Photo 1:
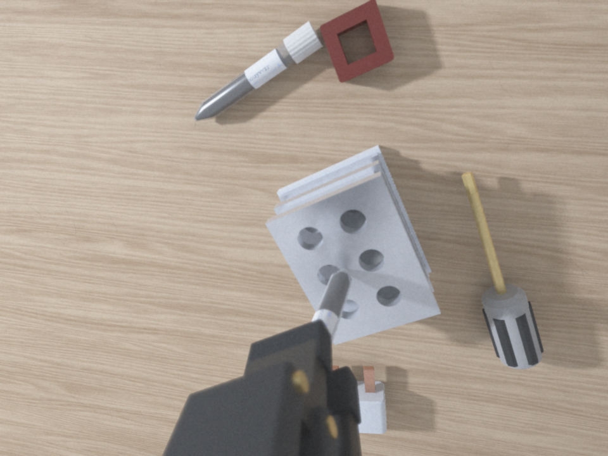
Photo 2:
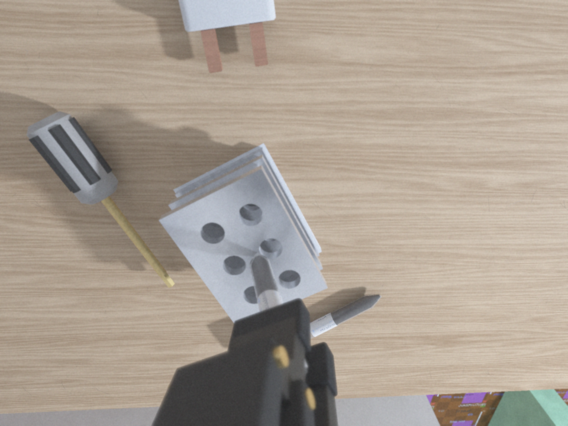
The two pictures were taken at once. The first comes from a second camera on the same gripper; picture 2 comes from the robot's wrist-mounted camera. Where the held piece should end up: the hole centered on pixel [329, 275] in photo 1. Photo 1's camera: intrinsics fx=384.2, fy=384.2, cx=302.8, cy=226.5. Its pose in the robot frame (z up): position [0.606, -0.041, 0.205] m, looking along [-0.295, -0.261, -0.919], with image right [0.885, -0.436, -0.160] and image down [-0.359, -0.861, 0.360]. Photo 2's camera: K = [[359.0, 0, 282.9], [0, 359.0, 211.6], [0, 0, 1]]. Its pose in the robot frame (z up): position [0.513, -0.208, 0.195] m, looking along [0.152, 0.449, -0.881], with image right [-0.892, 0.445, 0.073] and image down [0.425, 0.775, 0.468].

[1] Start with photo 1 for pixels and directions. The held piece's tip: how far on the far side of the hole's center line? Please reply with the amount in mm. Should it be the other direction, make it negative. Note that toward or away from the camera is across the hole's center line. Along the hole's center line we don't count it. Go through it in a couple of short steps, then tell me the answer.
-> Photo 1: tip at [344, 270], hole at [329, 275]
Photo 2: tip at [257, 255], hole at [270, 248]
Let g be the gap along the axis, d the offset away from photo 1's camera, and s the offset to the right in photo 1
s ≈ 6.9 mm
In photo 1 it looks -3.1 mm out along the axis: 0.53 g + 0.85 d - 0.03 s = -3.1
In photo 2 it looks 3.1 mm out along the axis: 0.5 g - 0.86 d - 0.04 s = 3.1
Solving: g = 0.4 mm, d = -3.7 mm
=> -3.7

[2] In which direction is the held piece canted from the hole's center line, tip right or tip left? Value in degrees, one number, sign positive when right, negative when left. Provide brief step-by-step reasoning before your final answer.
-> Tip at [344, 270]
30 mm back along its center line: [330, 309]
If it were straight, that would be at [342, 309]
The difference has a component of 12.0 px left
At about 2.5 px/mm, that's 12.0 / 2.5 = 4.8 mm
Its tail end leans asin(4.8 / 30) = 9° that way, so its tip points right
=> 9

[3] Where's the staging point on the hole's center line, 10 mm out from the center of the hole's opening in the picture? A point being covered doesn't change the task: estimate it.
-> [328, 287]

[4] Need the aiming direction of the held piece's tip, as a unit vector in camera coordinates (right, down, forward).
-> [0.29, -0.42, 0.86]

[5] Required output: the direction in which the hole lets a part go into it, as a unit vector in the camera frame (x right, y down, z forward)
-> [0.13, -0.42, 0.90]

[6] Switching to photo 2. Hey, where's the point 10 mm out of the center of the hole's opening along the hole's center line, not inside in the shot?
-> [271, 259]

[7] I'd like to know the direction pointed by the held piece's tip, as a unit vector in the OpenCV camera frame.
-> [-0.20, -0.39, 0.90]

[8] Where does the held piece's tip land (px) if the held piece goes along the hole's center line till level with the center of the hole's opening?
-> [257, 254]

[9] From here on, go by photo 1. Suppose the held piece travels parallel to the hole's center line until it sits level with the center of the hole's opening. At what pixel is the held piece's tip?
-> [344, 270]
